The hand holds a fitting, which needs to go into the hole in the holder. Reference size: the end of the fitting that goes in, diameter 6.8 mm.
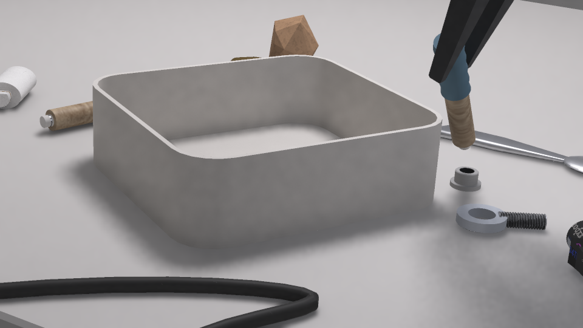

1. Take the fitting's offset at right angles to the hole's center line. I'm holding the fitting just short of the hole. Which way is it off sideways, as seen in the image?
Left.
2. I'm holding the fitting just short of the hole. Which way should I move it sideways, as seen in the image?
Right.
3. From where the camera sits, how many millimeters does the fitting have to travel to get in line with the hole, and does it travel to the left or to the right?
2.8 mm, to the right
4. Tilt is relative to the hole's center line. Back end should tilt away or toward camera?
away
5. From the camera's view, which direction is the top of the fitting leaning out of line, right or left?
Left
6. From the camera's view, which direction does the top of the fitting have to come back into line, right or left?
Right
